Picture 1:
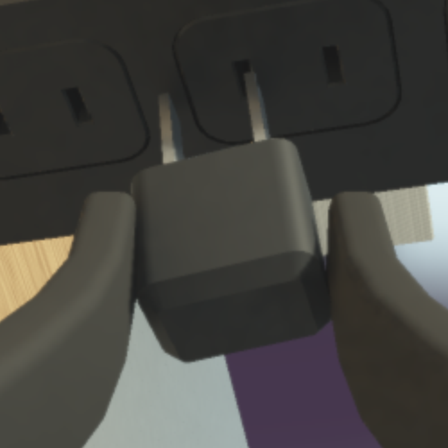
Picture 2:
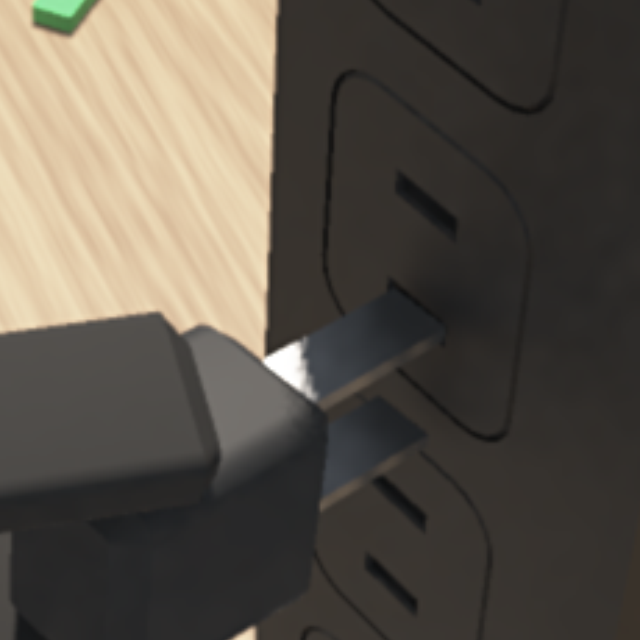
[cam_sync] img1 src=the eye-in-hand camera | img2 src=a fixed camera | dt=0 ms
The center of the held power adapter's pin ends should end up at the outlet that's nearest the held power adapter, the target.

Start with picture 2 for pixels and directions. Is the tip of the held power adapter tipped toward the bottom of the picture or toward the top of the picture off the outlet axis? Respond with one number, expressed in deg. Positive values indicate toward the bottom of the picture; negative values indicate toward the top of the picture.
0

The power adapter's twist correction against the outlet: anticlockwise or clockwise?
The twist correction is clockwise.

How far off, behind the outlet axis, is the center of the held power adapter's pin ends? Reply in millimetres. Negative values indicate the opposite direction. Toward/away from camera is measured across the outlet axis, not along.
9.0

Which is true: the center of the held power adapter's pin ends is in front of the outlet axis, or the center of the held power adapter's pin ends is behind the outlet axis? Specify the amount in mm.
Behind, 9.0 mm

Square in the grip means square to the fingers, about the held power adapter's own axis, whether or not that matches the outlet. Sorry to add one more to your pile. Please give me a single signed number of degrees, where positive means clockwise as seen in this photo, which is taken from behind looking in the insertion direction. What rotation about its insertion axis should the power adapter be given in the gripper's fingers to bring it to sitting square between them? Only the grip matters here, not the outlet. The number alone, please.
14

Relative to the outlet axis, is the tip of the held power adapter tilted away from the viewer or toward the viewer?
Away

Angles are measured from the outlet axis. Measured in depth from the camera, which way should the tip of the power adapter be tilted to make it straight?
Toward the camera

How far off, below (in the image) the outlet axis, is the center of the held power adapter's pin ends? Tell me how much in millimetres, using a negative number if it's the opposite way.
7.6

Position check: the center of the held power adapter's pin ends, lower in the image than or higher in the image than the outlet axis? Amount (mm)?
Lower, 7.6 mm

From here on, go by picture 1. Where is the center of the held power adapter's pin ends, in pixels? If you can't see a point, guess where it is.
(211, 96)

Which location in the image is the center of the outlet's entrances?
(289, 73)

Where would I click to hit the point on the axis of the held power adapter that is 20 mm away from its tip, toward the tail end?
(224, 199)

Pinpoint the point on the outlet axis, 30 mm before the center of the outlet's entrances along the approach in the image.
(296, 229)

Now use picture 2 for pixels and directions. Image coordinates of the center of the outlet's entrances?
(421, 259)

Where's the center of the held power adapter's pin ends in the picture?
(413, 366)

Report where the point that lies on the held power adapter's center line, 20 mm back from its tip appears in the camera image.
(242, 466)

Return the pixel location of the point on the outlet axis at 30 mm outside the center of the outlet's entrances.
(135, 422)

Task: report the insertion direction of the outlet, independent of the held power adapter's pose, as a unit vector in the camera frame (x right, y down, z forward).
[0.81, -0.44, 0.39]

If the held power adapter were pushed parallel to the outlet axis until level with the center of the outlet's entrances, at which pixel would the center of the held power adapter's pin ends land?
(421, 361)

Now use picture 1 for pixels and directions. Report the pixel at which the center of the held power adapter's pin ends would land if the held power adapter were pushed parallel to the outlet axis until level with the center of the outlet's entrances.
(211, 92)
